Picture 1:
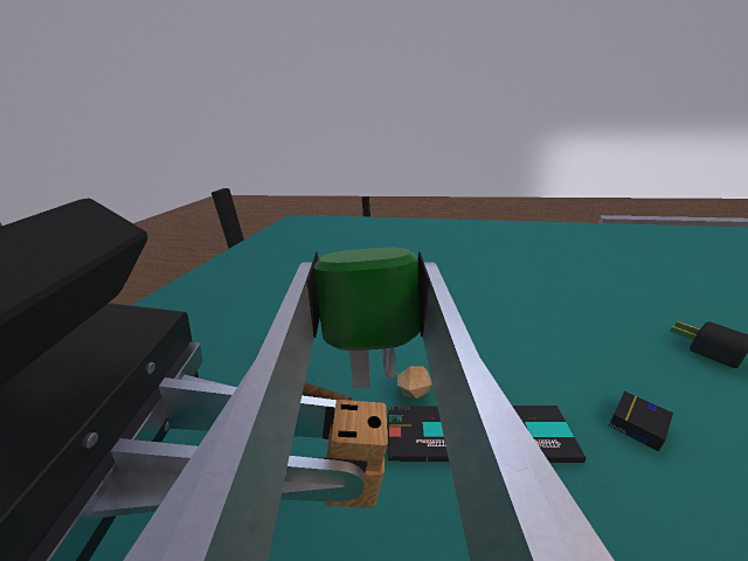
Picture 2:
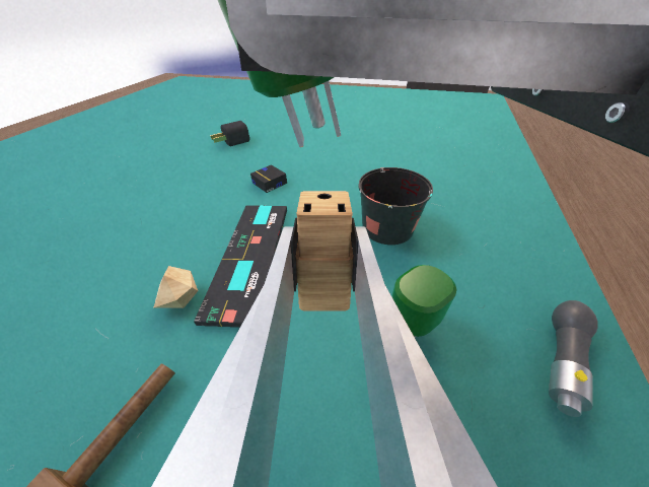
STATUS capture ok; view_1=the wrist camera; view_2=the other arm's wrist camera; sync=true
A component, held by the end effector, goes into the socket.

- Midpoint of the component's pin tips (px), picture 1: (375, 376)
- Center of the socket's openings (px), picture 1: (360, 421)
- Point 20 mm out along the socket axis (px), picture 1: (366, 388)
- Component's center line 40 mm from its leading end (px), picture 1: (366, 276)
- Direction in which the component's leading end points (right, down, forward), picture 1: [0.08, 0.96, 0.25]
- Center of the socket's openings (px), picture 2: (324, 202)
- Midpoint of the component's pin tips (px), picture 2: (319, 132)
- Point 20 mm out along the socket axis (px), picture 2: (324, 149)
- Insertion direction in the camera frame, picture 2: [0.00, 0.84, 0.54]
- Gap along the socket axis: 0.025 m
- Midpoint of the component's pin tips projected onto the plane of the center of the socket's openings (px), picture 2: (320, 199)
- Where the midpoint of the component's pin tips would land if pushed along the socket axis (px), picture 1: (367, 418)

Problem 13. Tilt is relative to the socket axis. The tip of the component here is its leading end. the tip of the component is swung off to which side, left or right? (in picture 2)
right

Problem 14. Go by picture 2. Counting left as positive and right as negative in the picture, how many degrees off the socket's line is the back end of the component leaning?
15°

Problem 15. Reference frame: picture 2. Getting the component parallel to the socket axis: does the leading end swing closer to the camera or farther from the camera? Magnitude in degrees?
Closer, 12 degrees

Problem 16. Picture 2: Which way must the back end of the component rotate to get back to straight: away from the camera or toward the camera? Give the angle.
Away from the camera, 12°

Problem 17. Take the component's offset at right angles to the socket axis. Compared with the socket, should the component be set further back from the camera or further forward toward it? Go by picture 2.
Further forward

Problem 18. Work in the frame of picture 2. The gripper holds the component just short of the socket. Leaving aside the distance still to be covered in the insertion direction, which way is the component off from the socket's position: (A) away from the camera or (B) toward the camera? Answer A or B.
A

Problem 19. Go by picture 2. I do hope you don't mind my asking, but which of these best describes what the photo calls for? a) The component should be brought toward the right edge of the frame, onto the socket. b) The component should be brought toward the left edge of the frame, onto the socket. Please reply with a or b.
a

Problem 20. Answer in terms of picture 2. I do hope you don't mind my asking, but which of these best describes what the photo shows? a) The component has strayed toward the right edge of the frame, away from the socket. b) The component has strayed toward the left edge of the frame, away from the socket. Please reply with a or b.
b

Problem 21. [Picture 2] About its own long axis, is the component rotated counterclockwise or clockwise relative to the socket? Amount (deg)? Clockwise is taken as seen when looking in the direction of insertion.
0 degrees

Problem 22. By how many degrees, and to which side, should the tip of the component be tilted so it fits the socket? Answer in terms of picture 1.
13° to the left

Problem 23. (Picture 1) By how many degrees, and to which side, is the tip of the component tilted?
13° to the right
